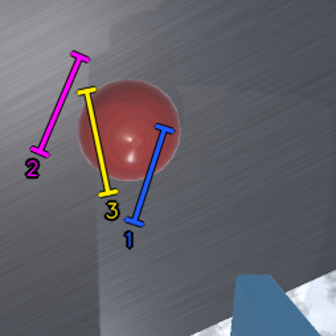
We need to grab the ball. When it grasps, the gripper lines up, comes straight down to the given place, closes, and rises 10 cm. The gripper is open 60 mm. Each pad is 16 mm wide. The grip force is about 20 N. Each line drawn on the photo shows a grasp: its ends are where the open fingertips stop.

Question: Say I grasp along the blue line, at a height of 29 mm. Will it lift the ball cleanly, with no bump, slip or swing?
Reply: No.
